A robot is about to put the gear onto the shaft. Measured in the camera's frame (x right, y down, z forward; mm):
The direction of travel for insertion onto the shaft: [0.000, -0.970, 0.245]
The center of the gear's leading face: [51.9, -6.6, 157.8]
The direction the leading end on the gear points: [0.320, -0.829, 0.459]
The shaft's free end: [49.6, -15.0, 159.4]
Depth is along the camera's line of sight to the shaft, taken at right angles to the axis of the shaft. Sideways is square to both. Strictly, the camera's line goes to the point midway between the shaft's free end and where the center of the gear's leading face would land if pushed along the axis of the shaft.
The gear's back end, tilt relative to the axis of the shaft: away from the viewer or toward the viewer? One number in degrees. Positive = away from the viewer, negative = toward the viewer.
-20

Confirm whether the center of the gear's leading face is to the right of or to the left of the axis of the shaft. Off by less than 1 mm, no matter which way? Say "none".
Right

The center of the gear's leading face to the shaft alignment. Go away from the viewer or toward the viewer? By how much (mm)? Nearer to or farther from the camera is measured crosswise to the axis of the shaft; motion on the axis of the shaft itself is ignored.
Toward, 1.2 mm

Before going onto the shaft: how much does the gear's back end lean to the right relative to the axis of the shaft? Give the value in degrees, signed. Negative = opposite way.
-13
